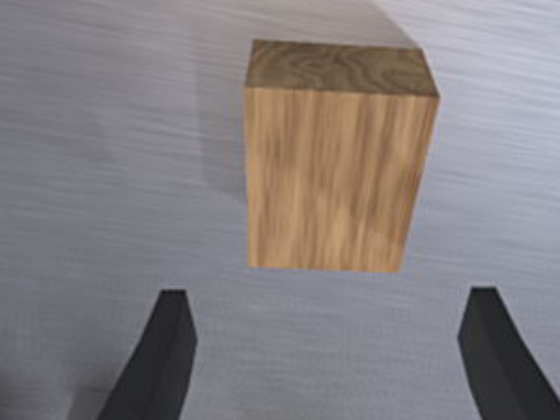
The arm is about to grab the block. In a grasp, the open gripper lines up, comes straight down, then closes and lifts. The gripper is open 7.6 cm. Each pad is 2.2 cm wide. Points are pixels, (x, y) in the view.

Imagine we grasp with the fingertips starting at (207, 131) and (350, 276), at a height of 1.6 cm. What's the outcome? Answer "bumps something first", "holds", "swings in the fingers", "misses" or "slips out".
slips out
